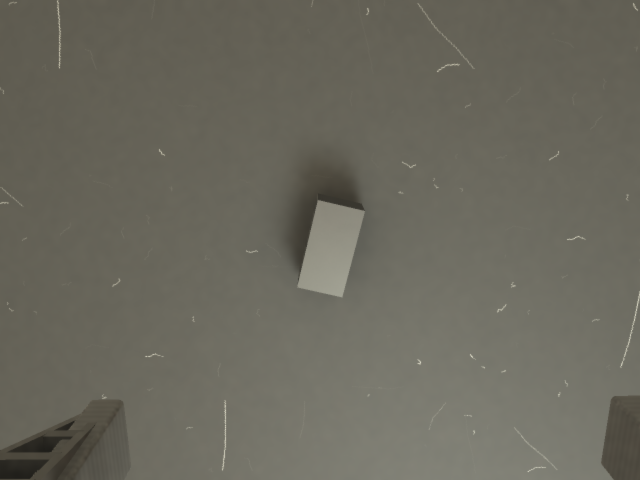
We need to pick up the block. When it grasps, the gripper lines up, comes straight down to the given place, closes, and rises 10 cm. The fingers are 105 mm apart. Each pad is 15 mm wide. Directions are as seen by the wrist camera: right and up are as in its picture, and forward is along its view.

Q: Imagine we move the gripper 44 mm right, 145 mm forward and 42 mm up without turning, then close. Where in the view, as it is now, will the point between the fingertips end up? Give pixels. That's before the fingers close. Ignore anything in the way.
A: (426, 240)

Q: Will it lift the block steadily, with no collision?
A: No

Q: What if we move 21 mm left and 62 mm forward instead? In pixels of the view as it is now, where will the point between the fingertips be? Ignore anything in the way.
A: (288, 363)

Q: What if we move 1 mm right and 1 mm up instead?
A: (371, 427)

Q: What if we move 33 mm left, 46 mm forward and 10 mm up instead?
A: (246, 343)

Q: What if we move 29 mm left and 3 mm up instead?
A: (233, 418)

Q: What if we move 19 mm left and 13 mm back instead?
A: (275, 457)

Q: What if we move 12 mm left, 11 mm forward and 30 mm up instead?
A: (311, 290)

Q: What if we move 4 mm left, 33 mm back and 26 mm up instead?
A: (358, 348)
